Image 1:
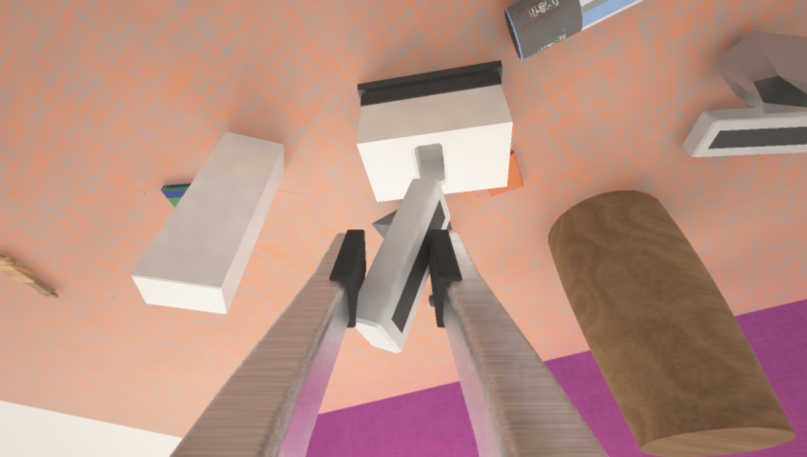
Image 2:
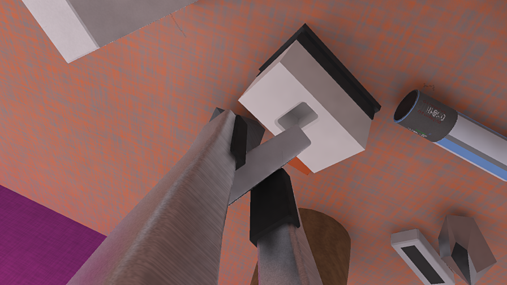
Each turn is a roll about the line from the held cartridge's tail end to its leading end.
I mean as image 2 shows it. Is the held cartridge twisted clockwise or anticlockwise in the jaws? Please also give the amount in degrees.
anticlockwise, 17.9°

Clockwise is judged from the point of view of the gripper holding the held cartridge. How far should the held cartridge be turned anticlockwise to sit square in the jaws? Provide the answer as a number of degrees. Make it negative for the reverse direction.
-17.9

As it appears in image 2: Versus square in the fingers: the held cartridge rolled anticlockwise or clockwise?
anticlockwise

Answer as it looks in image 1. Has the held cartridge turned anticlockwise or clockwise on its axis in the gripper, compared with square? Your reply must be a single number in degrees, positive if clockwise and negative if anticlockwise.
-17.9
